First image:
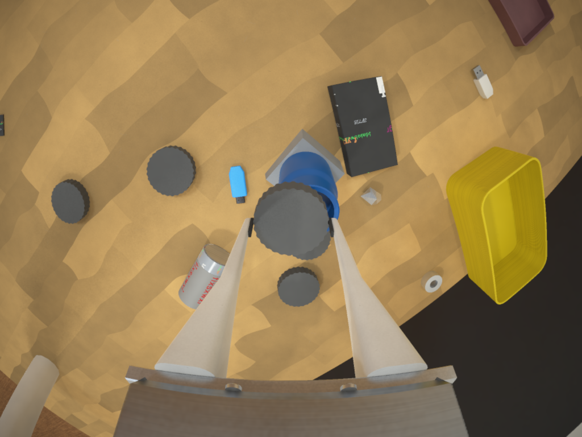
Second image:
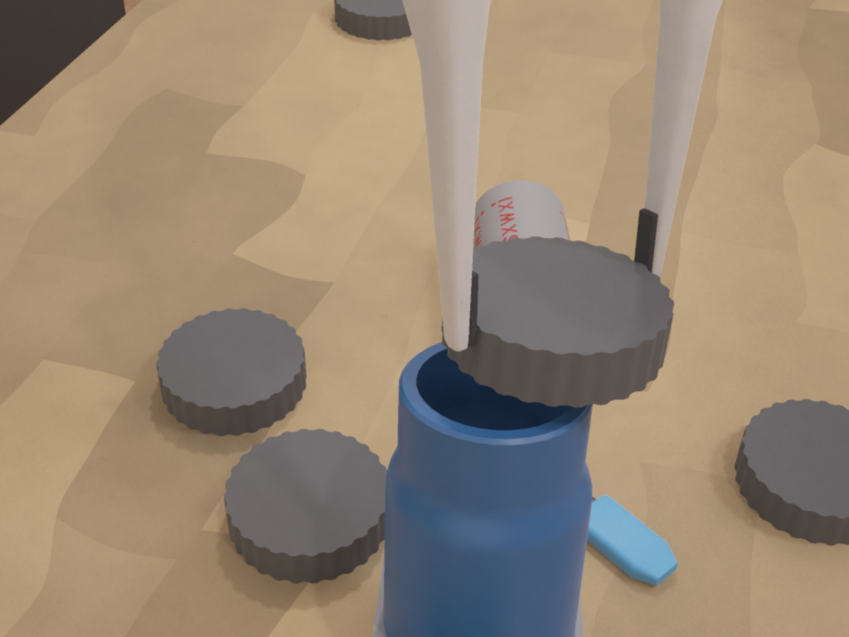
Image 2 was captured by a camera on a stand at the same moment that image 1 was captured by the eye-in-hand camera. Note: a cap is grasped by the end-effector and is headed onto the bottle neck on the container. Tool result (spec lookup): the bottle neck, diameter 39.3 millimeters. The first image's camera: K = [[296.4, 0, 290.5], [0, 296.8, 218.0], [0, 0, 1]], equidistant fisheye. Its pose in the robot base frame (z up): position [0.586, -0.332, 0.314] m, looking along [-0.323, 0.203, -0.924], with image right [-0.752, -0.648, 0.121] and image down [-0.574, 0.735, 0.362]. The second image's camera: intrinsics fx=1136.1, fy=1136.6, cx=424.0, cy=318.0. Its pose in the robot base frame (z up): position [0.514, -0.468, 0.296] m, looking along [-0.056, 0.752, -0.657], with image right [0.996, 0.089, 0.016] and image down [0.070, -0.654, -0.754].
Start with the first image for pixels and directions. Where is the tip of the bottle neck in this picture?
(309, 213)
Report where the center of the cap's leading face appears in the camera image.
(291, 215)
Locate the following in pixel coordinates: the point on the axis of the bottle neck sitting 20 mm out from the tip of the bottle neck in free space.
(311, 229)
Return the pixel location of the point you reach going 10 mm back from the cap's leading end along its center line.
(290, 222)
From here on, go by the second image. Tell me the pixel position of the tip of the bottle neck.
(496, 383)
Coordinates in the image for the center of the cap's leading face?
(552, 340)
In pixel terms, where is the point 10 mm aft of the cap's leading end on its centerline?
(558, 298)
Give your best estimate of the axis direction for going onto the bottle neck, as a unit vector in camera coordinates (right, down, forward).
[-0.03, 0.86, 0.50]
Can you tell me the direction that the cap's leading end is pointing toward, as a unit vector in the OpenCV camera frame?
[-0.06, 0.84, 0.53]
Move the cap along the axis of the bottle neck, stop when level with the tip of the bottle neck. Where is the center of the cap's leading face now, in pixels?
(549, 370)
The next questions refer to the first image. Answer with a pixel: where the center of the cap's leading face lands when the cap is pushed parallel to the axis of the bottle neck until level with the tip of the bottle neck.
(291, 209)
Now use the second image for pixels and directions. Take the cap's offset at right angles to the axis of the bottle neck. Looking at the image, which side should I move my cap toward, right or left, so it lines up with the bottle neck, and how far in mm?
Left, 10.5 mm
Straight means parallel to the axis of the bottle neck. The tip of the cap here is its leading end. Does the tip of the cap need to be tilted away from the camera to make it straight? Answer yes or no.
no
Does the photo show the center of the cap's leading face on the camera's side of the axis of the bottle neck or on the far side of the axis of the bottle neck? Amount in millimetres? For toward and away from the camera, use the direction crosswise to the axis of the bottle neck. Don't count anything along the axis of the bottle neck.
far side, 6.6 mm
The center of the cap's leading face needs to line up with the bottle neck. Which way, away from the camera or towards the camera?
towards
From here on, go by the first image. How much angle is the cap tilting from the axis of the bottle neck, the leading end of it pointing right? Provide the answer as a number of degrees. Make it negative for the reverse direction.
0
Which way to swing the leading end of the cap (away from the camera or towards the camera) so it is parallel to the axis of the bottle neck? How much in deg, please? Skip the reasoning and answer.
towards, 3°
